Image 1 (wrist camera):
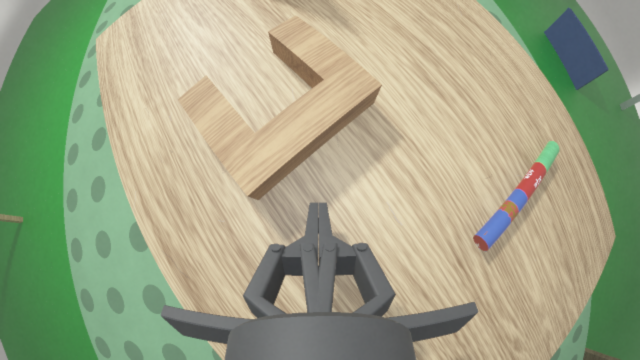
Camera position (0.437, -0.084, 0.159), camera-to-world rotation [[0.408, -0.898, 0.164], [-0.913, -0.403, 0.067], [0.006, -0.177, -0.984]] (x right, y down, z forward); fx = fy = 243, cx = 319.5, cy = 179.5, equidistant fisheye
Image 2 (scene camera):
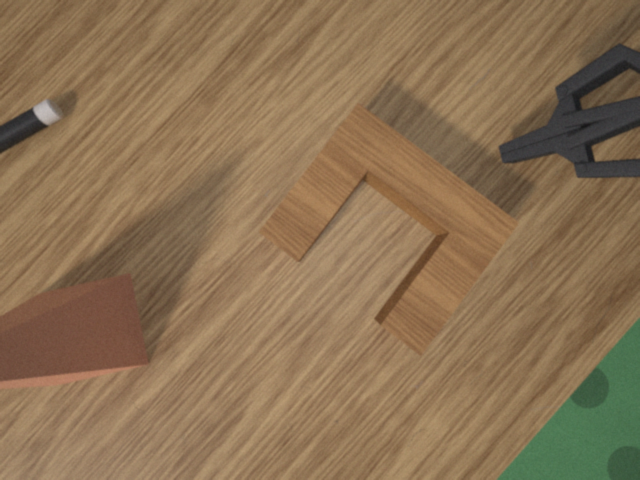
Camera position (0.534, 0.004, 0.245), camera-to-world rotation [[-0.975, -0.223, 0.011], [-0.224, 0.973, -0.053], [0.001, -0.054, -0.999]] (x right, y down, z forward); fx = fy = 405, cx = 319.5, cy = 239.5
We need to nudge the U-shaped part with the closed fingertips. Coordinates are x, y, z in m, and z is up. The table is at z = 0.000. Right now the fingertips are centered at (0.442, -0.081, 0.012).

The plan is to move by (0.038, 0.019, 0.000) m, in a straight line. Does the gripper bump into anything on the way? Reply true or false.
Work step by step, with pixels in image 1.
Path of the gripper's tip: (318, 213) to (315, 145)
Height above the table: 0.012 m to 0.012 m
After 0.034 m, a finger hits the U-shaped part at (308, 148).
Answer: true
